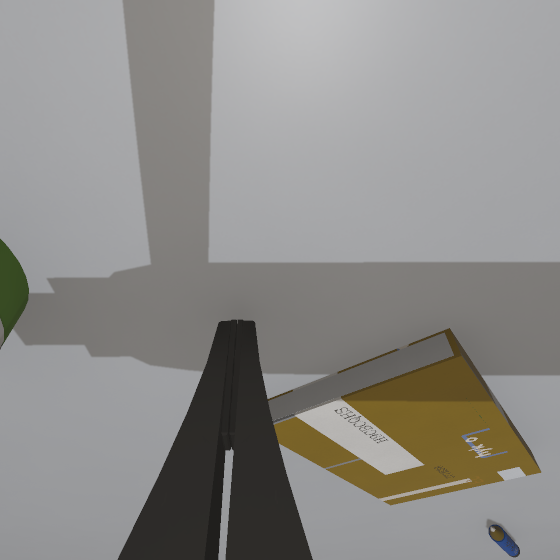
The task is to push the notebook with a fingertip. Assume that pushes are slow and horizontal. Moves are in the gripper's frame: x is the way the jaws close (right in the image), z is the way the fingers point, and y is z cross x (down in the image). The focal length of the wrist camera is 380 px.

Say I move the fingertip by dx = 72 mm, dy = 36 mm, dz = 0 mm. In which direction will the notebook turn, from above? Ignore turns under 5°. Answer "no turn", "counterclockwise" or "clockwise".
clockwise

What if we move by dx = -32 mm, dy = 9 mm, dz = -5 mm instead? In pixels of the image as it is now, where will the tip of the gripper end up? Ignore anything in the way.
(138, 358)
